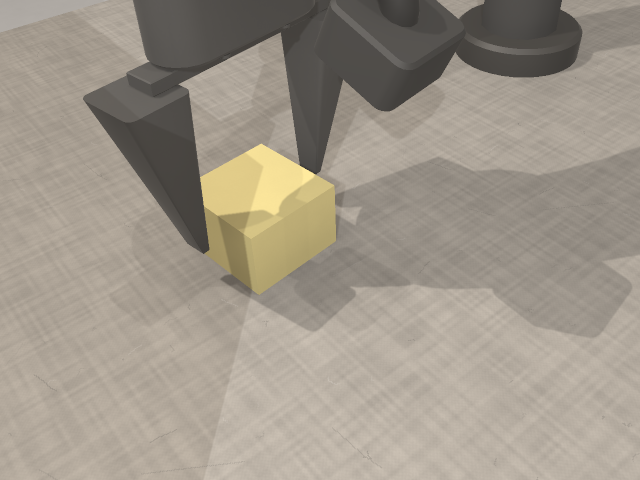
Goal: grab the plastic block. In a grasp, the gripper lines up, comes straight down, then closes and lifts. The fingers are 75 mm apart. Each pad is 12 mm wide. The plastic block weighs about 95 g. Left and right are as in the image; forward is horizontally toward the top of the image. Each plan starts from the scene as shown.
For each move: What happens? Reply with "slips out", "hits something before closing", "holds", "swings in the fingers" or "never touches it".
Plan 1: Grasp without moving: holds
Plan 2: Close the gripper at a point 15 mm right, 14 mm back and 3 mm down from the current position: holds
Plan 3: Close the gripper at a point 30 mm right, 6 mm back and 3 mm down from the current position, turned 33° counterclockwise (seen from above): slips out
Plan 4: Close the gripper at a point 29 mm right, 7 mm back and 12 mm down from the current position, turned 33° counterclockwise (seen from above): slips out
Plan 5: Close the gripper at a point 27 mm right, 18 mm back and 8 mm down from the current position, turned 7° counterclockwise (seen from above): slips out
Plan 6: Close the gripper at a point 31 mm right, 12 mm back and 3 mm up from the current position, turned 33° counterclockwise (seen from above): slips out
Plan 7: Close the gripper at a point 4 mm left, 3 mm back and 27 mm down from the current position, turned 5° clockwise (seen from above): hits something before closing
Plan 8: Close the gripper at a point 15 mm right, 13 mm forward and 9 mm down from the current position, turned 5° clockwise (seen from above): hits something before closing
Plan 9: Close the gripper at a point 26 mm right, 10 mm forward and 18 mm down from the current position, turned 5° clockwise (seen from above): hits something before closing
